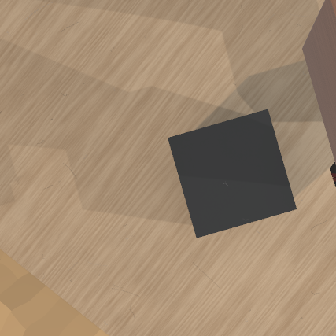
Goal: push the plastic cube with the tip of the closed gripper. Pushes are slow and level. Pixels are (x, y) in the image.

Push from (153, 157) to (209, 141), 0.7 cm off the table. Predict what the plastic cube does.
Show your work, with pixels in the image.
In the image, it goes mostly right.
The center of mass is at (233, 173).
The push's line passes above the center of mass.
Pushing right, above the center of mass, turns it clockwise.
Answer: It slides, and turns clockwise by about 20° (seen from above).
